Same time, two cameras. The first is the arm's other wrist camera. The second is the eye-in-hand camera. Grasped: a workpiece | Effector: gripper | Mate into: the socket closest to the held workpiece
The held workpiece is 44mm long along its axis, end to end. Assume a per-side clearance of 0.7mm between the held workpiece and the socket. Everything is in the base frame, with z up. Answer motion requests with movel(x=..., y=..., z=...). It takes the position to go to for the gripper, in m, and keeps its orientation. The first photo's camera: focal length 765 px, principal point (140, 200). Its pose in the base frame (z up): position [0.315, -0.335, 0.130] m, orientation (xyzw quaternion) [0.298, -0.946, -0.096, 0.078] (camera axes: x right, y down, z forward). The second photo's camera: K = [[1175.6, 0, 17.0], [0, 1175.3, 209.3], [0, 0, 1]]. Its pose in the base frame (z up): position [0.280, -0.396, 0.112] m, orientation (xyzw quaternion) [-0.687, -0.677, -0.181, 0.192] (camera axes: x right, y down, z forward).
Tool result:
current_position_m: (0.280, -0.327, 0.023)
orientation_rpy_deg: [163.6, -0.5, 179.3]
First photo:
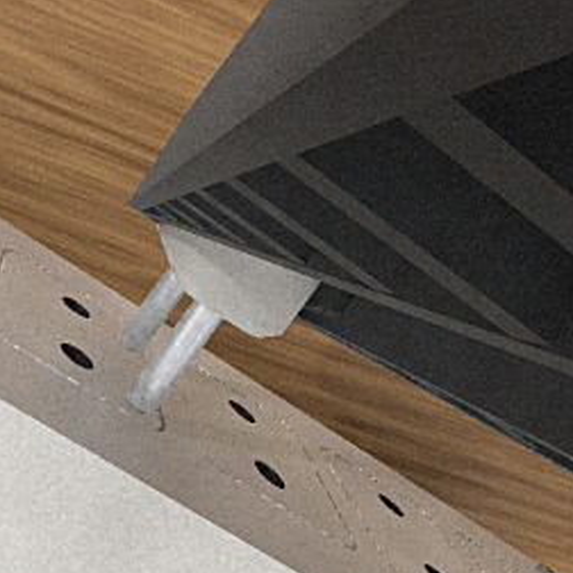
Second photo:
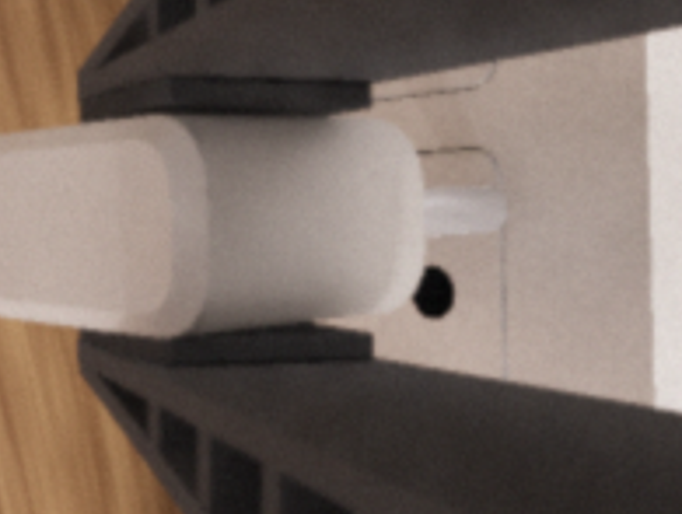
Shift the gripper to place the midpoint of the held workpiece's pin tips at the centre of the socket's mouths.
movel(x=0.289, y=-0.325, z=0.014)
